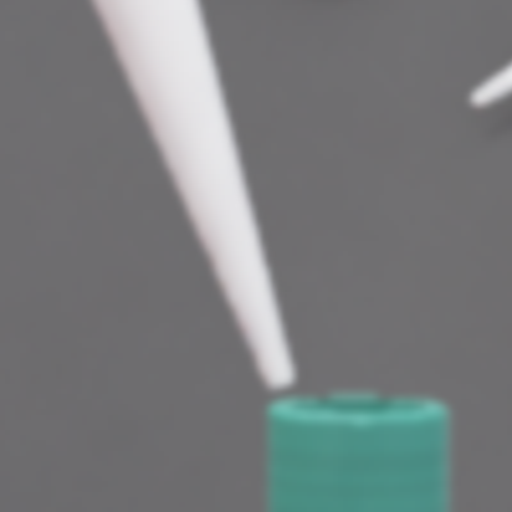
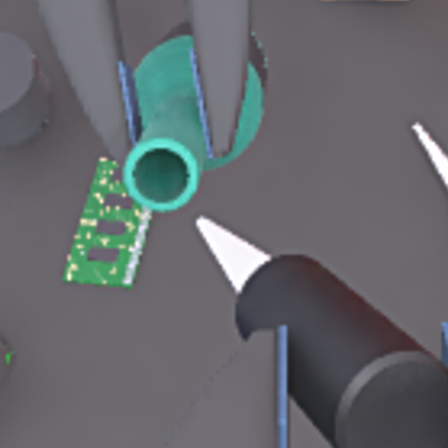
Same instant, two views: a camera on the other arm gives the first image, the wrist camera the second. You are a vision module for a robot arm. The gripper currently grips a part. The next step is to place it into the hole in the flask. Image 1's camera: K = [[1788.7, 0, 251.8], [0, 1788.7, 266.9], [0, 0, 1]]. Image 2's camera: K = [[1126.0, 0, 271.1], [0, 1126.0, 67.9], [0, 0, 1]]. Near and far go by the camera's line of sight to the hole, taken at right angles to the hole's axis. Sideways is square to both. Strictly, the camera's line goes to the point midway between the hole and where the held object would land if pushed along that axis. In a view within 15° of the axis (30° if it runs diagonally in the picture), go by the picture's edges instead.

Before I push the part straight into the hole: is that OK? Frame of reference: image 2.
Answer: No. Tilt the part's rear end 18 deg to the left and 7 deg away from the viewer, pivoting on its tip. Move the part 11.6 mm to the left and 6.4 mm toward the viewer. Then push it straight in.
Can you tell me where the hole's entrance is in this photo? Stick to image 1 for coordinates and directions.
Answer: (357, 406)
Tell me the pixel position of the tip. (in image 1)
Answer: (281, 383)
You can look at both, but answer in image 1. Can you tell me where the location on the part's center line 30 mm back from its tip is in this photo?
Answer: (177, 90)
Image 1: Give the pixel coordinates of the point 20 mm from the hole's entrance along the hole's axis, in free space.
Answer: (357, 182)
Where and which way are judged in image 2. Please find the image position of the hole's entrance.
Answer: (161, 175)
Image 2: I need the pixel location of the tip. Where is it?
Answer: (201, 222)
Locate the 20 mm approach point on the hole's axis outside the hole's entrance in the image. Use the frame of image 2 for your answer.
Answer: (149, 200)
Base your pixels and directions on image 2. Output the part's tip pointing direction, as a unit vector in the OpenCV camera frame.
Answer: [-0.32, -0.13, 0.94]
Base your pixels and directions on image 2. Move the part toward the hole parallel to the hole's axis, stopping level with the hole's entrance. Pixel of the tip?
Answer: (202, 221)
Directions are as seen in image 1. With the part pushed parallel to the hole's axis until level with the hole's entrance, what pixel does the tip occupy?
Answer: (281, 393)
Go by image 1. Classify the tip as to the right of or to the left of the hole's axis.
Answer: Left
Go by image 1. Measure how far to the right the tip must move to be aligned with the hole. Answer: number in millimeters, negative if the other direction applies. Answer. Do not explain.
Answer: 7.1
